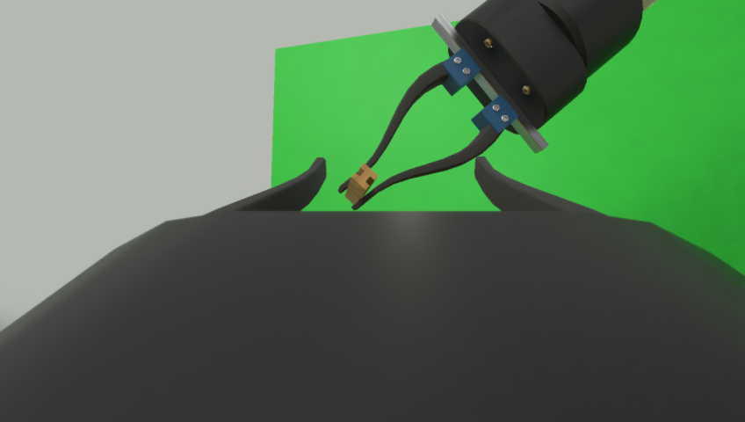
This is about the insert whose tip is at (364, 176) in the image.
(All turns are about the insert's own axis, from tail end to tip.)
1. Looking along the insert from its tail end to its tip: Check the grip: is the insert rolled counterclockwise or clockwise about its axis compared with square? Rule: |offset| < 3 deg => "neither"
Clockwise
